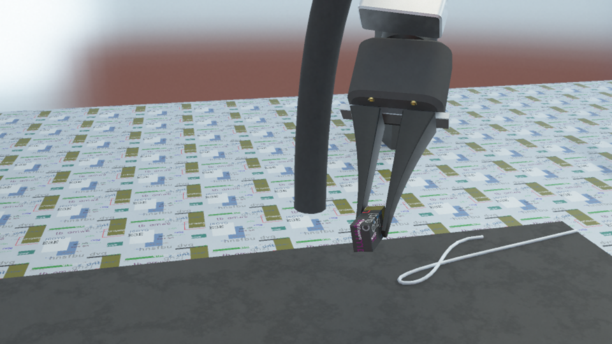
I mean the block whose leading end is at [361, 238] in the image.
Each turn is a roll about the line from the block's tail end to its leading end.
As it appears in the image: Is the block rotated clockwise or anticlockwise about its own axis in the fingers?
anticlockwise
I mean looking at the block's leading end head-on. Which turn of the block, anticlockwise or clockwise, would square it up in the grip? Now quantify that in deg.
12.1° clockwise
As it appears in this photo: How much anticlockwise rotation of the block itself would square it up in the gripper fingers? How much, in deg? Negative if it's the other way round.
-12.1
